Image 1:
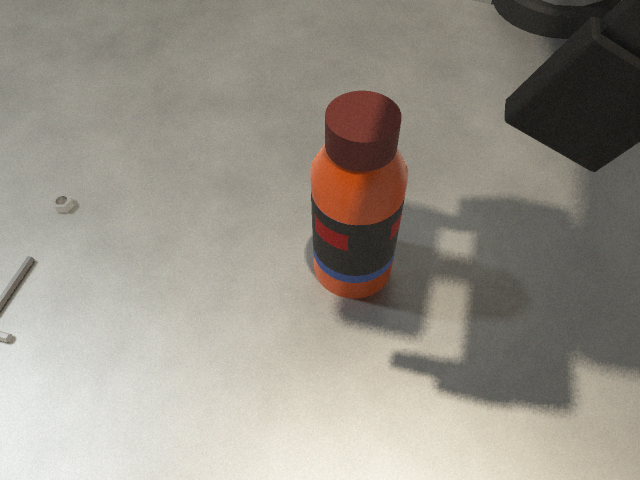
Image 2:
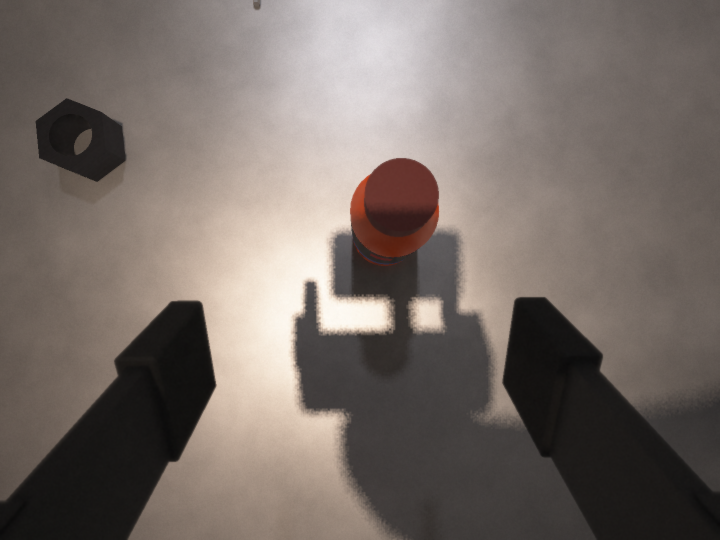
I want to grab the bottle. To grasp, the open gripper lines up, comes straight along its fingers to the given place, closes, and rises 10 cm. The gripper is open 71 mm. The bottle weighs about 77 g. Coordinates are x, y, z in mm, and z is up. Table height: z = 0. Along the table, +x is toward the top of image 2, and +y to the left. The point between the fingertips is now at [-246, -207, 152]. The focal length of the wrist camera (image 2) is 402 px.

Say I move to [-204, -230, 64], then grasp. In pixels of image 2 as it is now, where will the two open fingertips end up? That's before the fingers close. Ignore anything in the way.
[330, 229] and [483, 228]

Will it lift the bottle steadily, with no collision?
Yes

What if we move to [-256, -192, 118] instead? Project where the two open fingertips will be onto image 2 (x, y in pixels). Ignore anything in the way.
[201, 361] and [422, 358]

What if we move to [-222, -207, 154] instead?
[208, 241] and [509, 238]
